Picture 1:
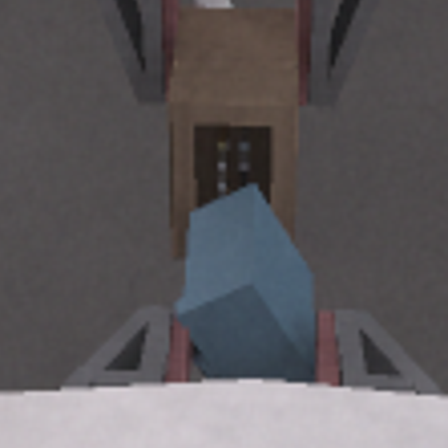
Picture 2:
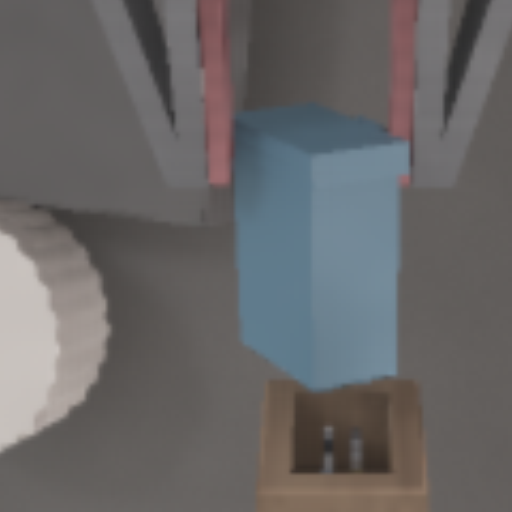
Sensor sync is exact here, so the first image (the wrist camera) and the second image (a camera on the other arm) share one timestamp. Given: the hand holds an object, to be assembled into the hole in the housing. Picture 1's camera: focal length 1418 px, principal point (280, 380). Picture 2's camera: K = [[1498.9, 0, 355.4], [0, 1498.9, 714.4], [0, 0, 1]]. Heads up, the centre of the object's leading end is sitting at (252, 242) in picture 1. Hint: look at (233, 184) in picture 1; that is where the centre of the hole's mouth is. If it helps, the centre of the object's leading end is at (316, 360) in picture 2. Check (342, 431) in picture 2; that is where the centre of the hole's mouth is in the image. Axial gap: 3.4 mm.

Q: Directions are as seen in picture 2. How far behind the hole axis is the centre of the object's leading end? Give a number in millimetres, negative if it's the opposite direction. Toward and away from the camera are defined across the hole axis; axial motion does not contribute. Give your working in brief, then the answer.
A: Picture 2: leading end at (316, 360), hole at (342, 431)
Picture 1: leading end at (252, 242), hole at (233, 184)
Let g be the gap along the axis, d the offset away from picture 2's camera, and s the offset to the right in picture 2
s ≈ -1.8 mm
In picture 2 it looks 4.9 mm out along the axis: 0.87 g + 0.48 d = 4.9
In picture 1 it looks 5.0 mm out along the axis: 0.45 g + 0.89 d + 0.04 s = 5.0
Solving: g = 3.5 mm, d = 4.0 mm
Answer: +4.0
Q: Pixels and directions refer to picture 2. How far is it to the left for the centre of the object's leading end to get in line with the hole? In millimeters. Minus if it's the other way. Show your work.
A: Leading end at (316, 360), hole at (342, 431)
Gap along the axis ≈ 3.4 mm
Pushed straight in, it lands at (317, 404)
Its miss has a component of 24.8 px to the left
Scale that way ≈ 14.0 px/mm
Offset = 24.8 / 14.0 = 1.8 mm
Answer: -1.8
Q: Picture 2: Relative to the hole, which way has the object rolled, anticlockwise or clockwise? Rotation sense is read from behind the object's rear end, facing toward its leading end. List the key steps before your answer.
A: Across its leading end, its midline runs from (276, 369) to (356, 352)
Matched to the hole, that would run from (270, 360) to (362, 360)
So it's rolled about 30° anticlockwise
Answer: Anticlockwise
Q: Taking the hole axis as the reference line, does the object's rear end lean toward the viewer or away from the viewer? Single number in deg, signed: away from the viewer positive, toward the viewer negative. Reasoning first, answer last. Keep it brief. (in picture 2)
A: Leading end at (316, 360)
10 mm back along its center line: (314, 217)
If it were straight, that would be at (314, 222)
The difference has a component of 5.5 px away from the viewer
At about 5.75 px/mm, that's 5.5 / 5.75 = 1.0 mm
Its rear end leans asin(1.0 / 10) = 6° that way, so its leading end points toward the viewer
Answer: +6
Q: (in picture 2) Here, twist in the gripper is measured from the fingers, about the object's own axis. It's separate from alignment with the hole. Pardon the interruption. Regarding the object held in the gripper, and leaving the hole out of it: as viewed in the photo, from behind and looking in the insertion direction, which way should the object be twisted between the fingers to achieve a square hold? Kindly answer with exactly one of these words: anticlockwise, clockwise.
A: clockwise
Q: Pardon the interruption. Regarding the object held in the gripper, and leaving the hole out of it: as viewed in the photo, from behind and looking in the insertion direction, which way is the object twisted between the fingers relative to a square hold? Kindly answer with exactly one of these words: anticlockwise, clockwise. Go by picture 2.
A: anticlockwise
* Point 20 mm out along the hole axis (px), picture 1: (228, 301)
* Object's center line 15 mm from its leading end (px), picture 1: (250, 347)
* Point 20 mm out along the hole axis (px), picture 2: (341, 143)
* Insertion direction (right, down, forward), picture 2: [0.00, 0.77, 0.64]
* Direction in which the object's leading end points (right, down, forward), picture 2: [0.00, 0.83, 0.56]
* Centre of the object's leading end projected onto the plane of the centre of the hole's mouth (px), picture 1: (252, 223)
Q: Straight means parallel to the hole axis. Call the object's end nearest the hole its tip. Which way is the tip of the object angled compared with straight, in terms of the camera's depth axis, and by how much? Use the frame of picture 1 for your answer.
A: Toward the camera, 5°
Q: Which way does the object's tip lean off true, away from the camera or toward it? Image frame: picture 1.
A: Toward
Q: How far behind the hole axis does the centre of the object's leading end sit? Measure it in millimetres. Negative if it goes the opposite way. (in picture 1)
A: +3.9
